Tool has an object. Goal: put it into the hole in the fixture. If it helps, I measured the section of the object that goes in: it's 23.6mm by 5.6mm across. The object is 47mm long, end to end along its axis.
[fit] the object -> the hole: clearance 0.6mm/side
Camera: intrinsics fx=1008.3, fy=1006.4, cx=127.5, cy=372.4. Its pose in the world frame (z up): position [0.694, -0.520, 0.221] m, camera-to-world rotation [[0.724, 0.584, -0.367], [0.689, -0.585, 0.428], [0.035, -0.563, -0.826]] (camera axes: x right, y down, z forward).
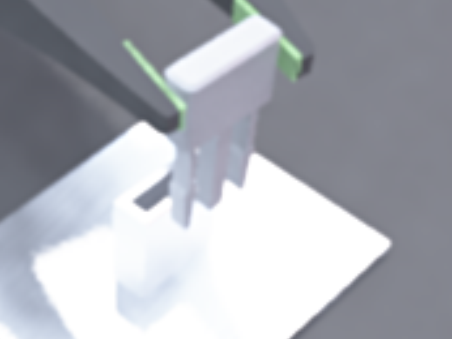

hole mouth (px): [169, 183]
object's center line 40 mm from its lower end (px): [222, 75]
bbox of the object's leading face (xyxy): [169, 175, 246, 231]
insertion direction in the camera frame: [-0.03, 0.56, 0.83]
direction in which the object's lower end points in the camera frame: [-0.01, 0.53, 0.85]
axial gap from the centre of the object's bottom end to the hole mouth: 6.7 mm
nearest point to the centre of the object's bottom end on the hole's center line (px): [171, 164]
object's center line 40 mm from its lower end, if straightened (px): [227, 71]
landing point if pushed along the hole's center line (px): [205, 221]
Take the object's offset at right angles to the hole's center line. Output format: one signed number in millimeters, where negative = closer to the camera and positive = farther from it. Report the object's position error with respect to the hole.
-11.7
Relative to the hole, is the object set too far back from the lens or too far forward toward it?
Too far forward toward the lens, 11.7 mm.
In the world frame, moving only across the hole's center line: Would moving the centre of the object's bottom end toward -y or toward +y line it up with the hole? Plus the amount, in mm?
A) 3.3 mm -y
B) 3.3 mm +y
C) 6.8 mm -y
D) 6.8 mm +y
B
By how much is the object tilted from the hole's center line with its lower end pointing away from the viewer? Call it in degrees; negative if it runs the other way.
+2
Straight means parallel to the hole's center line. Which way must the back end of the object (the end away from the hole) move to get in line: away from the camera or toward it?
Away from the camera
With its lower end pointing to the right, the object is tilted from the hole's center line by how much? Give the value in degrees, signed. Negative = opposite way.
+1
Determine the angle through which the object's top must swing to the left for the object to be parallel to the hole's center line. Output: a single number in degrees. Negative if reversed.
-1
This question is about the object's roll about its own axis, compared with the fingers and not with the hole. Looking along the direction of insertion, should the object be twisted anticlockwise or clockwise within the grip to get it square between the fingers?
clockwise
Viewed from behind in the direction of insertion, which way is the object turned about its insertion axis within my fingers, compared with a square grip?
Anticlockwise
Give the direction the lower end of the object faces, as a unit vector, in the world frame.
[0.00, 0.05, -1.00]
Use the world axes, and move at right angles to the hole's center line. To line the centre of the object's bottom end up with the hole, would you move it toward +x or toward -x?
-x
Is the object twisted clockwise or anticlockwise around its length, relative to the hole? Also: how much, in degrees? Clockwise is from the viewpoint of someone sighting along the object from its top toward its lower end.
clockwise, 5°
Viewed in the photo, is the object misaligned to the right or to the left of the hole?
Right
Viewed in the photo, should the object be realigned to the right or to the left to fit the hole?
Left
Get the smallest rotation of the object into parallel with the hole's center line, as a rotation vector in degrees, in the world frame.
[-3, 0, 0]
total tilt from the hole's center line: 3°
